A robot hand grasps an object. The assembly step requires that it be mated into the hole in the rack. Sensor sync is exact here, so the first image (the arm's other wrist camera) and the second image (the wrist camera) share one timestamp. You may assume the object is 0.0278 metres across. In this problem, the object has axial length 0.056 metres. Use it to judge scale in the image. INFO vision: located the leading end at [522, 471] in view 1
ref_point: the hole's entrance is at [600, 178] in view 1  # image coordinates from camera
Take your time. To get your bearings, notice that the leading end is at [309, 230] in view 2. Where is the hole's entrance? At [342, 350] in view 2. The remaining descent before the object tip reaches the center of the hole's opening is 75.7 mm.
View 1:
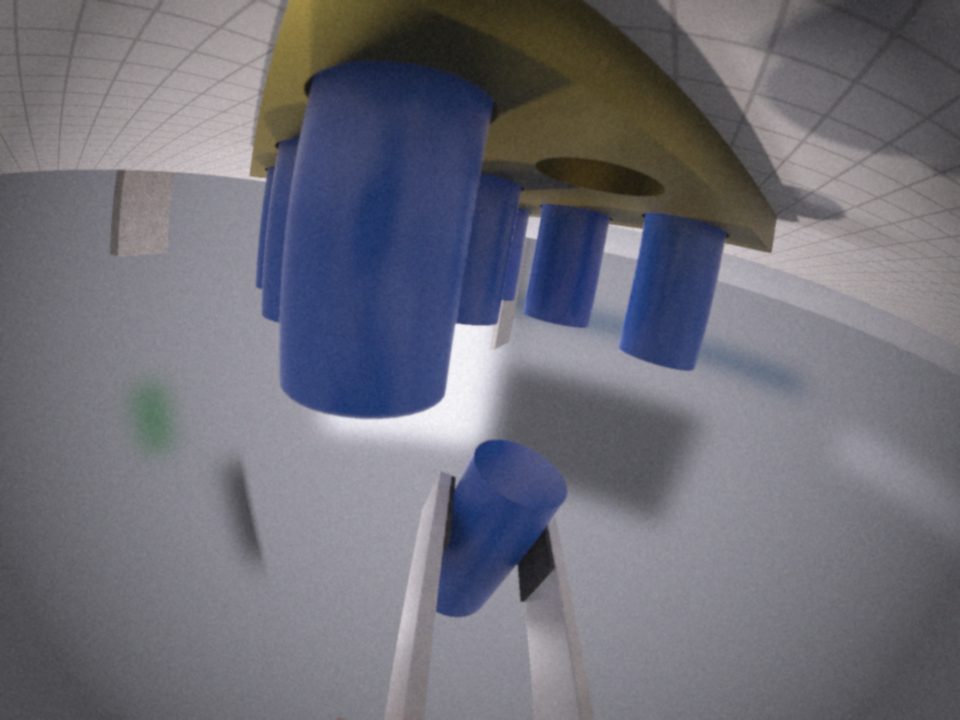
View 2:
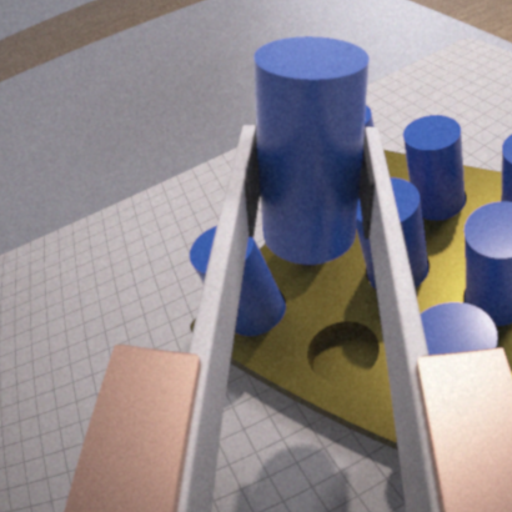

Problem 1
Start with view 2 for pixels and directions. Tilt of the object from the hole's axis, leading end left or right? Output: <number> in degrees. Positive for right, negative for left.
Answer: -14.2
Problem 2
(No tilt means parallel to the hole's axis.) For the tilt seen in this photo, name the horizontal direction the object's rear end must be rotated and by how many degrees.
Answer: Left, 14.2°
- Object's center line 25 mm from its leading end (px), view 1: [485, 530]
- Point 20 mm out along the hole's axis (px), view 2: [333, 327]
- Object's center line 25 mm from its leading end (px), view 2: [309, 163]
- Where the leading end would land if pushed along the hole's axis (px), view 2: [352, 349]
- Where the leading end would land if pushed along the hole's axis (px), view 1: [583, 174]
